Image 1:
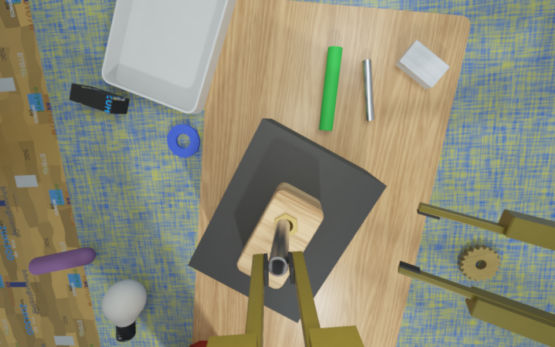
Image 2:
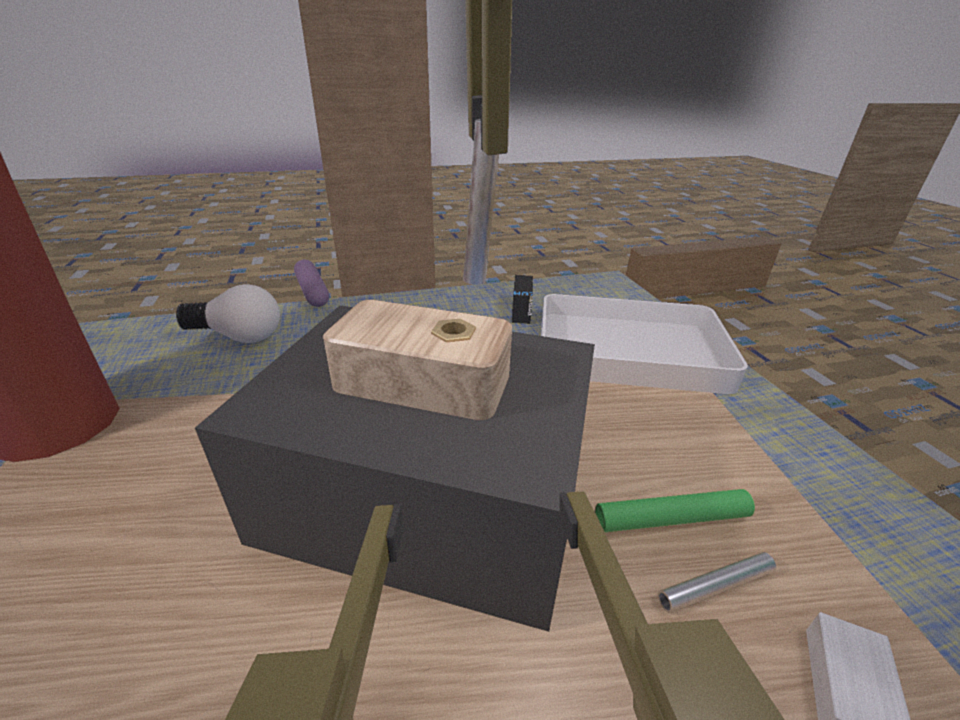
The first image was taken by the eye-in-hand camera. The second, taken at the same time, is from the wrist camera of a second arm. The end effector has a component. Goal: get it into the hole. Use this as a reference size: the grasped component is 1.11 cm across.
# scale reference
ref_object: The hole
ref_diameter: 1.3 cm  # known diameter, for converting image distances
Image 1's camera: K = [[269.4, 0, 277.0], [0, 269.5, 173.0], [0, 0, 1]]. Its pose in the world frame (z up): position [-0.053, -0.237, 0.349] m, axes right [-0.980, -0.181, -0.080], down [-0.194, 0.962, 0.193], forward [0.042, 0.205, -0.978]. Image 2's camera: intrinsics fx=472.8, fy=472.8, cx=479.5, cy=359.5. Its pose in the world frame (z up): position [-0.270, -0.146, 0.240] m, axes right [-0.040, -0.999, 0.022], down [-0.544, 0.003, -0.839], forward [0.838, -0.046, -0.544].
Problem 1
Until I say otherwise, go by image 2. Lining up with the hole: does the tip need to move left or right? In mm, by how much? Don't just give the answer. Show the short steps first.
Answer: Tip at (474, 279), hole at (453, 328)
Gap along the axis ≈ 25.1 mm
Pushed straight in, it lands at (473, 325)
Its miss has a component of 19.8 px right
Scale that way ≈ 1.96 px/mm
Offset = 19.8 / 1.96 = 10.1 mm
Answer: left, 10.1 mm
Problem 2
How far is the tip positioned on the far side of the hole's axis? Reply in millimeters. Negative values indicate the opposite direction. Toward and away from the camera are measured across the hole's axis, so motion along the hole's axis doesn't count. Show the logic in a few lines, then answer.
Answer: Image 2: tip at (474, 279), hole at (453, 328)
Image 1: tip at (282, 225), hole at (285, 226)
Let g be the gap along the axis, d the offset away from image 2's camera, and s the offset to the right in image 2
s ≈ 10.1 mm
In image 2 it looks 23.4 mm out along the axis: 0.87 g + 0.49 d - 0.01 s = 23.4
In image 1 it looks -2.5 mm across the axis (right is positive): -1.0 d + 0.08 s = -2.5
Solving: g = 25.1 mm, d = 3.3 mm
Answer: +3.3
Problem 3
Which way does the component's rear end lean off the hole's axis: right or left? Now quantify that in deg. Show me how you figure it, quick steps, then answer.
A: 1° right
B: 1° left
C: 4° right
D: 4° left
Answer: Tip at (474, 279)
50 mm back along its center line: (484, 171)
If it were straight, that would be at (476, 171)
The difference has a component of 8.2 px right
At about 2.33 px/mm, that's 8.2 / 2.33 = 3.5 mm
Its rear end leans asin(3.5 / 50) = 4° that way, so its tip points left
Answer: C
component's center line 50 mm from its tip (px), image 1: (279, 251)
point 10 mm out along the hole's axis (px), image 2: (453, 310)
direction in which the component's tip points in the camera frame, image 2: [-0.09, 0.83, 0.55]
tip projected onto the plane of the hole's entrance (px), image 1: (284, 214)
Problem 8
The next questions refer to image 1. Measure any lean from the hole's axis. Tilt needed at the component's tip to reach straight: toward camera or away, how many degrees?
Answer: Toward, 4°
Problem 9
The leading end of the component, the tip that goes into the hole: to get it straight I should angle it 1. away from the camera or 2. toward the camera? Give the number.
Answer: 2
